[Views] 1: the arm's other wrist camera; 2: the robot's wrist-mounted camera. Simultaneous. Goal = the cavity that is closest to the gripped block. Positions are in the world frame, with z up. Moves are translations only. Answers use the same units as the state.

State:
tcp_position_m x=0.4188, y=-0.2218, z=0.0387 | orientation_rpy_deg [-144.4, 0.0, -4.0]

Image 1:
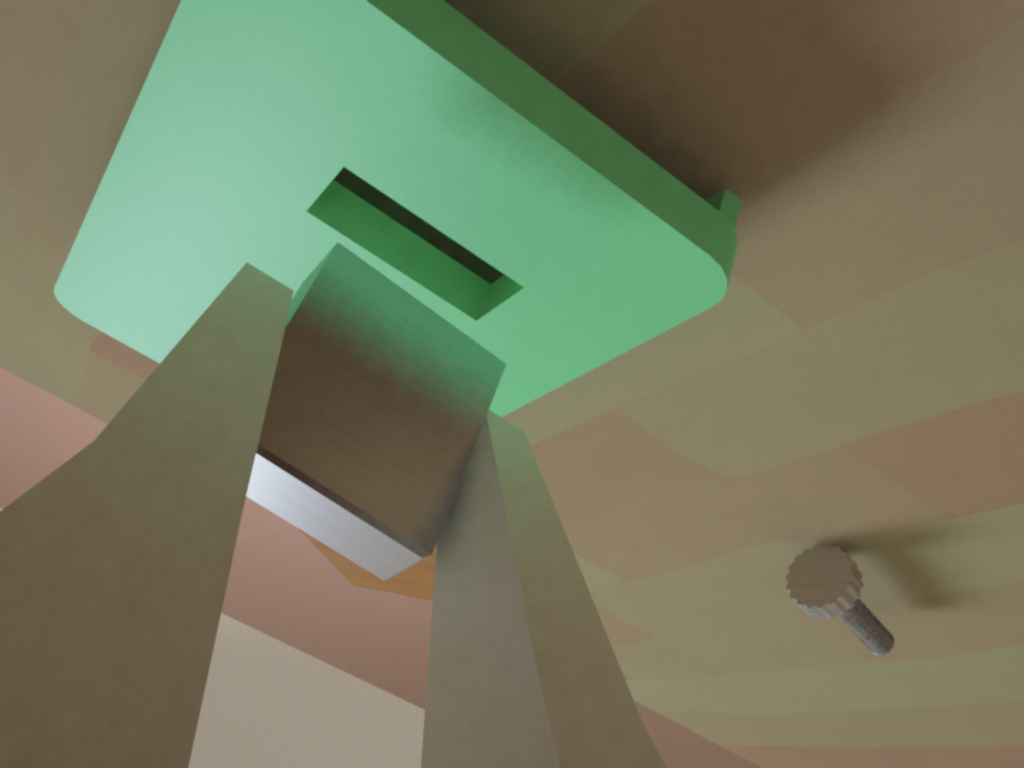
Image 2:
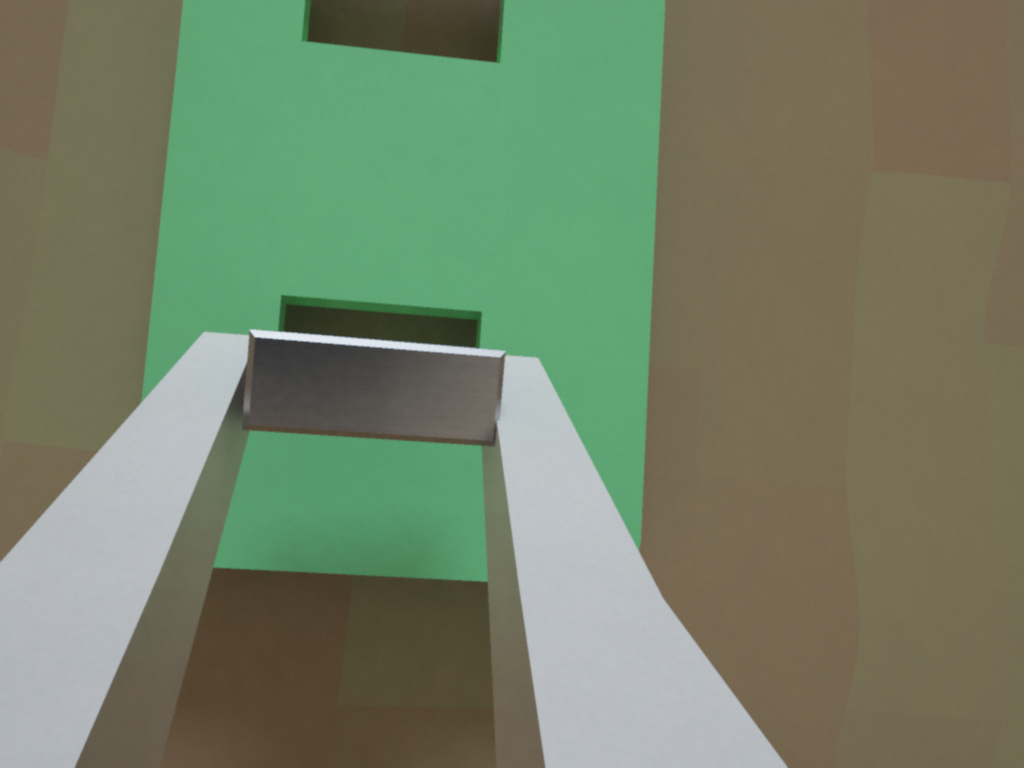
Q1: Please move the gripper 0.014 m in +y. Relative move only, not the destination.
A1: x=0.0000, y=0.0140, z=0.0000
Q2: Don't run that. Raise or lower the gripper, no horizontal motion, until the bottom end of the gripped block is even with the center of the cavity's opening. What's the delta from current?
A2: x=0.0000, y=0.0000, z=-0.0143
